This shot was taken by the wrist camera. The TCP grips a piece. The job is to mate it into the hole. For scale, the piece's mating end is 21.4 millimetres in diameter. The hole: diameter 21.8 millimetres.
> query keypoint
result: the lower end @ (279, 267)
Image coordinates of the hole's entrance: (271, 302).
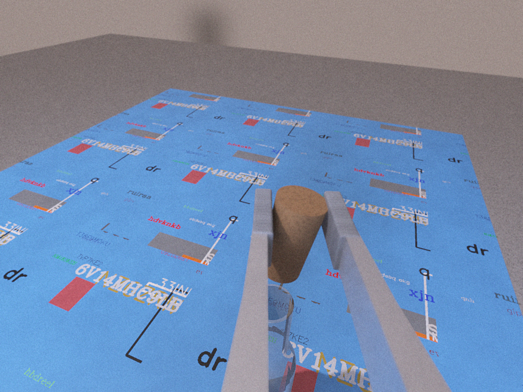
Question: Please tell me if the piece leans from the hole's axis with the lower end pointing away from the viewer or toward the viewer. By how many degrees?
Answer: 5° toward

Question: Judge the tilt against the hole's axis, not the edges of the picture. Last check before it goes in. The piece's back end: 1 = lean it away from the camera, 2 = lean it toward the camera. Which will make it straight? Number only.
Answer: 2

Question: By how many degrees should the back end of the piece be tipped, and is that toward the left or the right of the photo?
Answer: 9°, toward the left.

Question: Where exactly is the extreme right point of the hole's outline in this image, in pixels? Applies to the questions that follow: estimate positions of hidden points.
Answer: (291, 304)

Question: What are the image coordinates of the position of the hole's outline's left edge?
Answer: (252, 299)

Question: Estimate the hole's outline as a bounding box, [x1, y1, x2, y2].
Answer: [251, 285, 291, 320]

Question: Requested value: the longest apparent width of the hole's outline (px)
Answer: 39

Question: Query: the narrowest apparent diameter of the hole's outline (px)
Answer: 34

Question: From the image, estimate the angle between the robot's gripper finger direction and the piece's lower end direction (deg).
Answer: 86

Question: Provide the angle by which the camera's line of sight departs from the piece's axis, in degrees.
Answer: 46

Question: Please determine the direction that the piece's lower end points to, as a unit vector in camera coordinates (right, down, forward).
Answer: [-0.19, 0.82, 0.55]

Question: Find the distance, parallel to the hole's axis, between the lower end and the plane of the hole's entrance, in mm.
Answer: 29 mm

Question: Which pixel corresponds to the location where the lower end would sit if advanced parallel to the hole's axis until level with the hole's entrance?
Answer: (276, 302)
